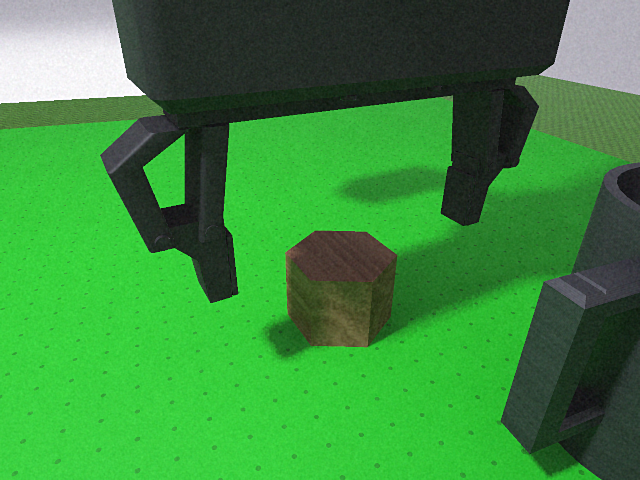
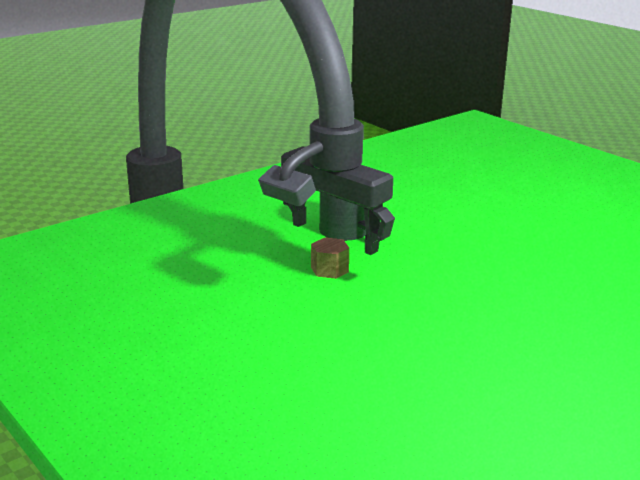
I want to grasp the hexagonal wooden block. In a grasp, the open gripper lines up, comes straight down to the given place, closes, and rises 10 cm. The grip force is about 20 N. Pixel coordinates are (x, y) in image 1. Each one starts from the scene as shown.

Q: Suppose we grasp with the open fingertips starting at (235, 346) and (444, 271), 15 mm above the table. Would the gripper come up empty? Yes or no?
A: No

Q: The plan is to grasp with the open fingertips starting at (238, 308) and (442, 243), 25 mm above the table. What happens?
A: It's held firmly, and lifts cleanly.

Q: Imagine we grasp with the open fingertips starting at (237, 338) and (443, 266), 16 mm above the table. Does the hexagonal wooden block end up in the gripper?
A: Yes

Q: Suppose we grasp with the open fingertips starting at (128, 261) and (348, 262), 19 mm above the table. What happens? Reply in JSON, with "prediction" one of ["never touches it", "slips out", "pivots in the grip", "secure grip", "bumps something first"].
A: {"prediction": "bumps something first"}

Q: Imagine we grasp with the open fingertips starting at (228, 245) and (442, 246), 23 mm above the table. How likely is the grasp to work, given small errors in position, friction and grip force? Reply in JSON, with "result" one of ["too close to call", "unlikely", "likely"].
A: {"result": "too close to call"}

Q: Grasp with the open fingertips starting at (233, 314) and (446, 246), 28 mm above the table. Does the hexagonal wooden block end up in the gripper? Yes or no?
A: Yes

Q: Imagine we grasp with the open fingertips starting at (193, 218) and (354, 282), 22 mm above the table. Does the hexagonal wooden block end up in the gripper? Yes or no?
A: No

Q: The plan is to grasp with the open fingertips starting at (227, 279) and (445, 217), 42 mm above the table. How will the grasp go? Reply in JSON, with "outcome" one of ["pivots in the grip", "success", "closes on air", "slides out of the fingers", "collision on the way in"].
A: {"outcome": "closes on air"}

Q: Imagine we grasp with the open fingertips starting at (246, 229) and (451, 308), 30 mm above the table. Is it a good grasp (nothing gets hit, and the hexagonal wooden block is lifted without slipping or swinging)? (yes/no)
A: yes

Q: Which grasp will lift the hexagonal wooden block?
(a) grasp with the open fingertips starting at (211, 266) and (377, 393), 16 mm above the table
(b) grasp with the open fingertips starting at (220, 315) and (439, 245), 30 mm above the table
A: (b)
